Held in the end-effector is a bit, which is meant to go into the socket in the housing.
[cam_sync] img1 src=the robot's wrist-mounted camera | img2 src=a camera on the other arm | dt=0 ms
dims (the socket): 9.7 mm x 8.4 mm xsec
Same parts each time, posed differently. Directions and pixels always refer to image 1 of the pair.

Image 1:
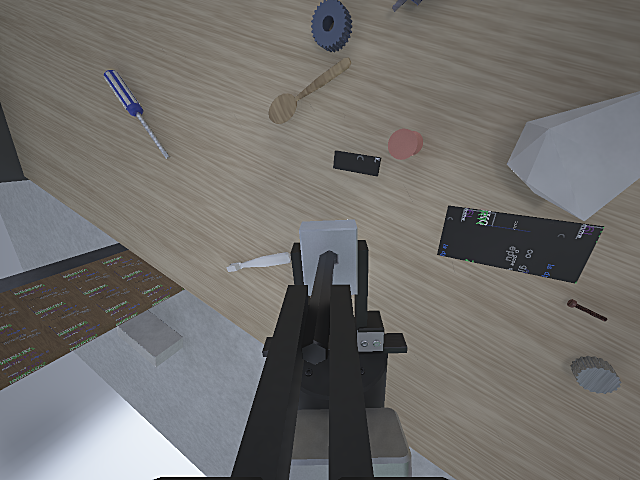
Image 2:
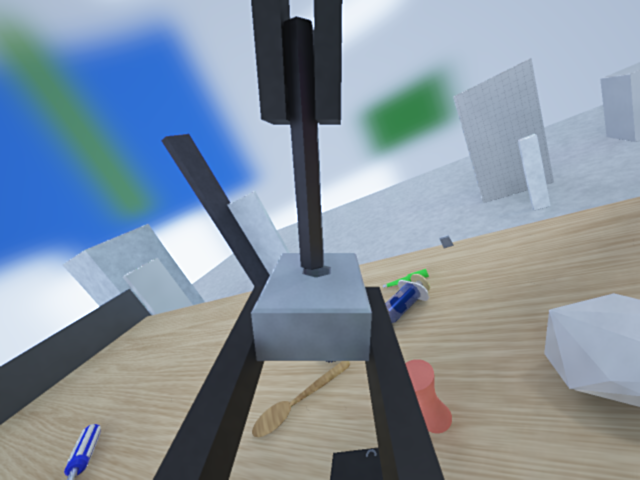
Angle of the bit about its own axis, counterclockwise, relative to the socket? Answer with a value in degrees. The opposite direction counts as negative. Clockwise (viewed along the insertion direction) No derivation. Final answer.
-2.0
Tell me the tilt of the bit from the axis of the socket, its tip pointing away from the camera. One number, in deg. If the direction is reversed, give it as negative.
1.7
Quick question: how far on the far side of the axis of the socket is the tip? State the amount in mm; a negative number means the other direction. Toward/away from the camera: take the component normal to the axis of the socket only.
-1
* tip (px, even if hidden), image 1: x=327, y=258
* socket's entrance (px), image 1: x=329, y=259

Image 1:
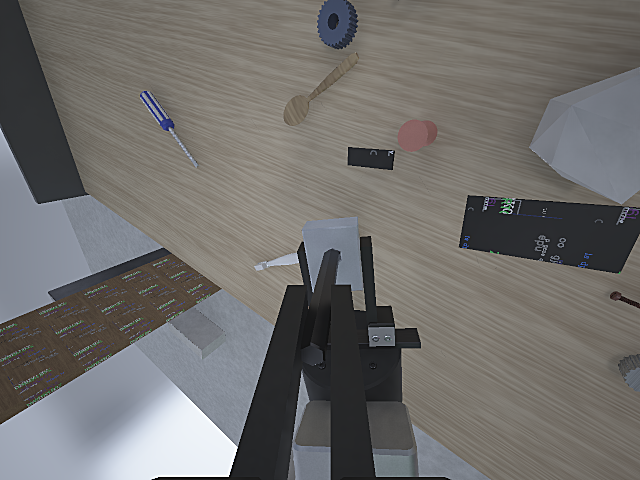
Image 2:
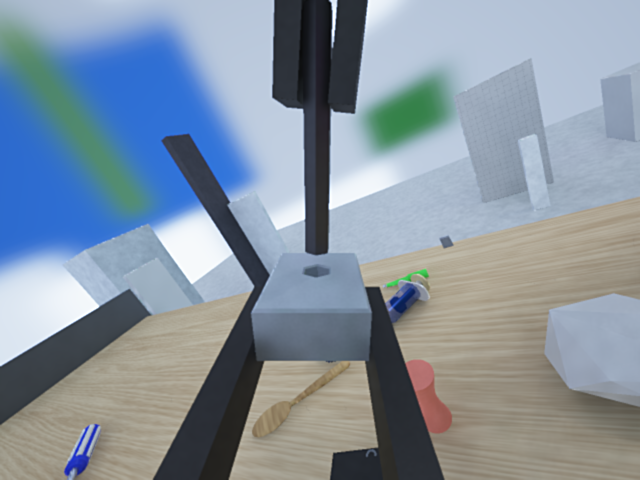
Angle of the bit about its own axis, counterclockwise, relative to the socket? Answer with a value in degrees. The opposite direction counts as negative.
-4.7
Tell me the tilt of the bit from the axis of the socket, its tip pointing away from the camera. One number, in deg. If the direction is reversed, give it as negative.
1.2
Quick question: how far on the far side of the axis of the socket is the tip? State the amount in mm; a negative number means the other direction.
-3
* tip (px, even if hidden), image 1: x=331, y=256
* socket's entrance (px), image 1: x=333, y=256

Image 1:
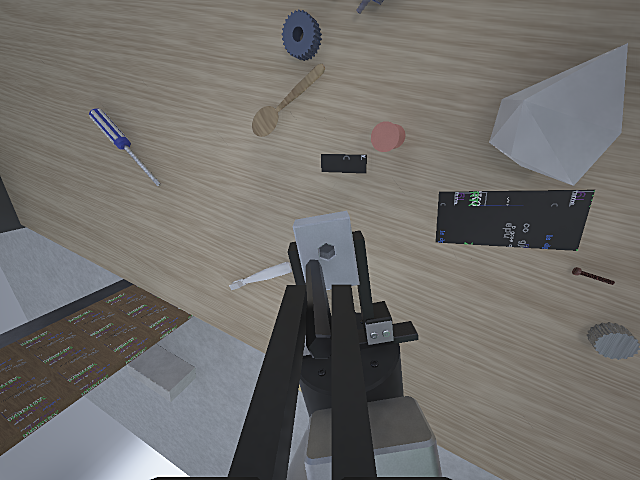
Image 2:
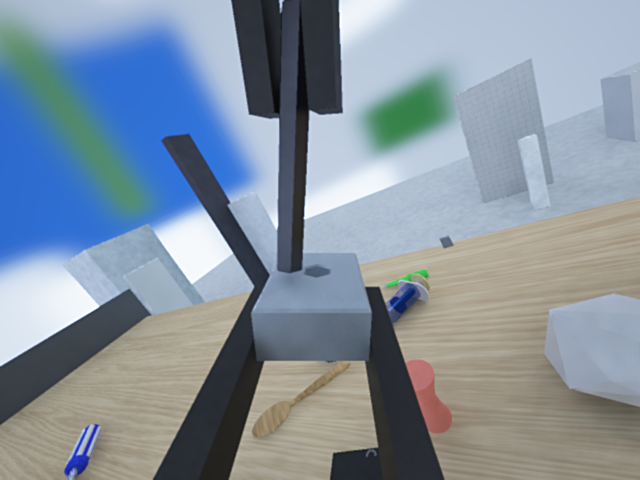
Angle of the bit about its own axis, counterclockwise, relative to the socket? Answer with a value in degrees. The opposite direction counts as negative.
13.9
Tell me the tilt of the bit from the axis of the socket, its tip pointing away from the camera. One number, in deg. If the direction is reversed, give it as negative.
4.6
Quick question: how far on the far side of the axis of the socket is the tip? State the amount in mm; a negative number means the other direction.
7
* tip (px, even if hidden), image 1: x=313, y=266
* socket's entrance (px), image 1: x=327, y=252
